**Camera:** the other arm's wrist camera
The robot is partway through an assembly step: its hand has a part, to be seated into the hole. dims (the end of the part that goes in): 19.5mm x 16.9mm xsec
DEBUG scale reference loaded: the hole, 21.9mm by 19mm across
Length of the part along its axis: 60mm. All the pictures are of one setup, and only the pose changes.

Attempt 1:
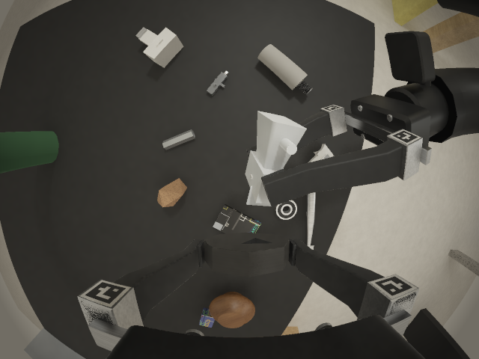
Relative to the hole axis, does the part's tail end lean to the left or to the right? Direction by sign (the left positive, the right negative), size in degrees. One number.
-14

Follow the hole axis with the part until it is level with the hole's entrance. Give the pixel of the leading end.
(257, 239)

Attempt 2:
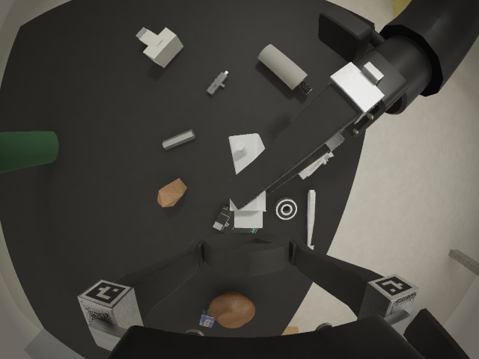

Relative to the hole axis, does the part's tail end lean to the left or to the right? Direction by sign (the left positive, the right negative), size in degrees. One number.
1

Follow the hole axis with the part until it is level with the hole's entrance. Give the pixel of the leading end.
(250, 241)

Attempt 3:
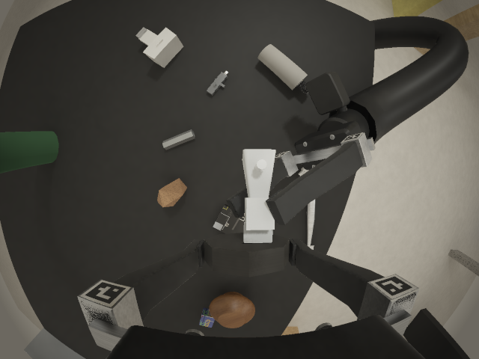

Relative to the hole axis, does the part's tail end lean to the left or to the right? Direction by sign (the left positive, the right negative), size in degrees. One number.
0

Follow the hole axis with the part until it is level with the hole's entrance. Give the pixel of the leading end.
(257, 241)

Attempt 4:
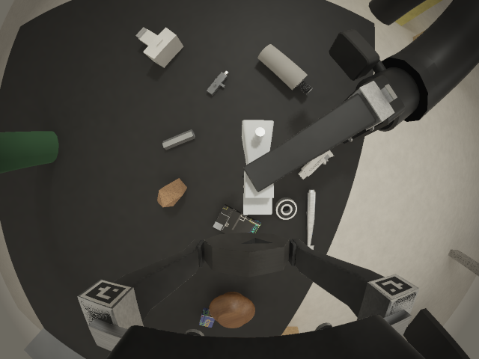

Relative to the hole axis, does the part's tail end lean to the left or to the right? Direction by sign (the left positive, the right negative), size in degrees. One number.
0

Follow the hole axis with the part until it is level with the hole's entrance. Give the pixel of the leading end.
(256, 241)

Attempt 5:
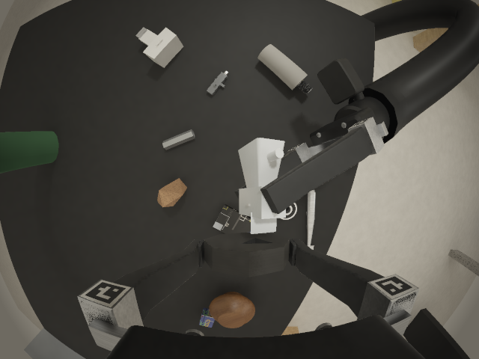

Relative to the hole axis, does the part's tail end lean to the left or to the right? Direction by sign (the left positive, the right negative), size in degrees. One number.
0

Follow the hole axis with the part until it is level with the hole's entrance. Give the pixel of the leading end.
(260, 241)

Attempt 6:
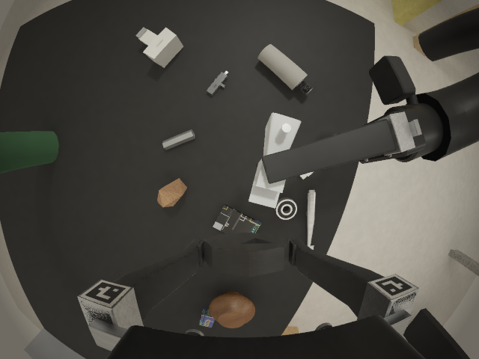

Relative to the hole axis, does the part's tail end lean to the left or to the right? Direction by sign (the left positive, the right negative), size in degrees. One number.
-16

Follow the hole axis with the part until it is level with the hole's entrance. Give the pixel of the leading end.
(260, 240)
